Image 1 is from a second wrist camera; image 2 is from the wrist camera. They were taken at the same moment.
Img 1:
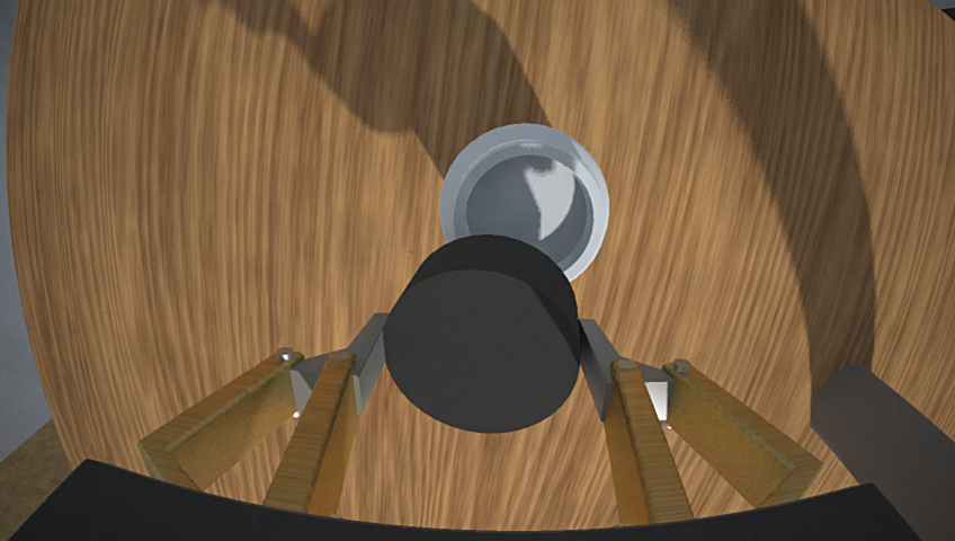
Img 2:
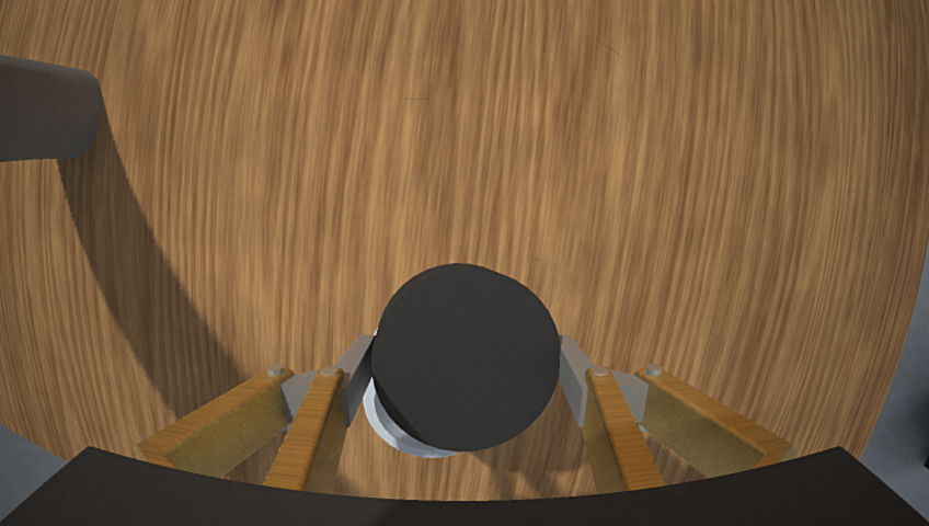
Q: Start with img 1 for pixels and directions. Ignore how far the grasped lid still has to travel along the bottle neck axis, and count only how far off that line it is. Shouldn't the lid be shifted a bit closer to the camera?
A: Yes

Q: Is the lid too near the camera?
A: No

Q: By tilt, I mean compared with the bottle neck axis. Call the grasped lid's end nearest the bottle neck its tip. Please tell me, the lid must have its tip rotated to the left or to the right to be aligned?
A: To the left.

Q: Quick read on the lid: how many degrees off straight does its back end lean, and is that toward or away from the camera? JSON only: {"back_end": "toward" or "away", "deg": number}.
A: {"back_end": "away", "deg": 6}

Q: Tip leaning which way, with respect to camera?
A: Toward the camera.

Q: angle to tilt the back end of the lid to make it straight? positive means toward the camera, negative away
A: +6°

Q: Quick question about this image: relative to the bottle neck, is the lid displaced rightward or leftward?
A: It's displaced leftward.
